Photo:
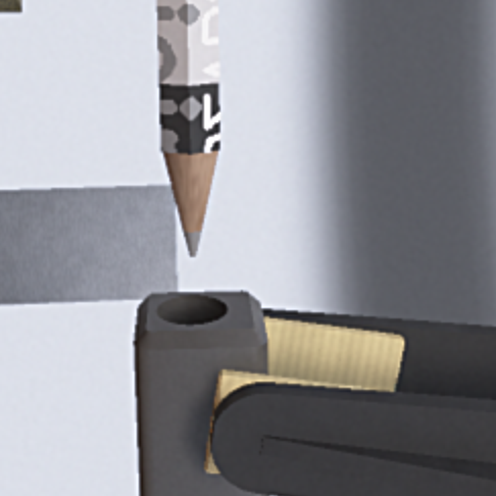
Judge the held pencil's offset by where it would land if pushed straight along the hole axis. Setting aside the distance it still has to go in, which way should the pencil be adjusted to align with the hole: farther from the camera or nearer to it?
Farther
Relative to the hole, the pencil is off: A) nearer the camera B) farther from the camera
A
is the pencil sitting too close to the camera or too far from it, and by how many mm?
too close to the camera, 13.4 mm
